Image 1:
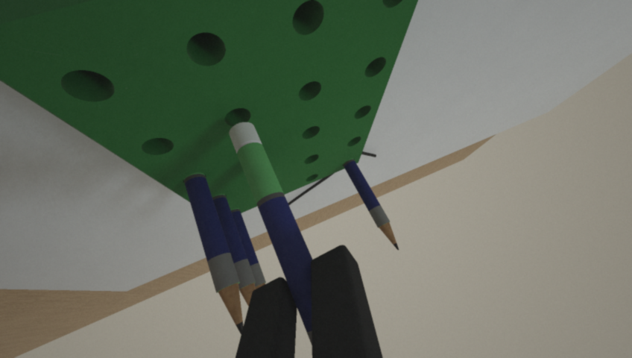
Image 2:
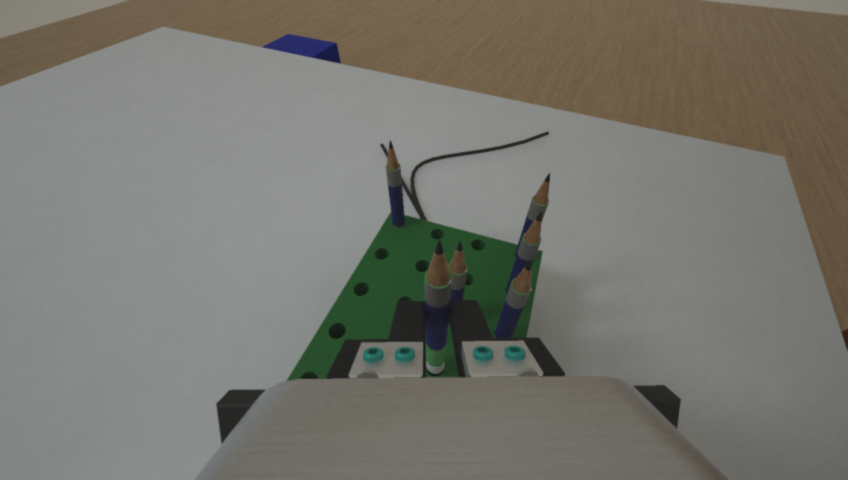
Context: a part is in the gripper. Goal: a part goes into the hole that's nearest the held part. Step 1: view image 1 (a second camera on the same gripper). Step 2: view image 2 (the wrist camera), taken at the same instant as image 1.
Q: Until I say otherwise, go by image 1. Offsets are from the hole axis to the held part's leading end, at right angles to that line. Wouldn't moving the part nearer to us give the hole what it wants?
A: No
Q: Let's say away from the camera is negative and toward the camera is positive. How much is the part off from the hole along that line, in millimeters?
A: +1.3 mm
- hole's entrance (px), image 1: (238, 117)
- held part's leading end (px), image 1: (241, 128)
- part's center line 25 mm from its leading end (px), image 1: (264, 184)
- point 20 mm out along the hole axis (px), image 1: (255, 158)
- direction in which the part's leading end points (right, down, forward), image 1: [-0.42, -0.84, 0.34]
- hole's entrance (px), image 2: (435, 367)
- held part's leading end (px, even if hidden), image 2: (435, 365)
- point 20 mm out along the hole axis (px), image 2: (435, 352)
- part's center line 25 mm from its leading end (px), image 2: (436, 346)
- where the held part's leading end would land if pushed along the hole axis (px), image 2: (435, 369)
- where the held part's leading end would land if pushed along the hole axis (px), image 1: (235, 116)
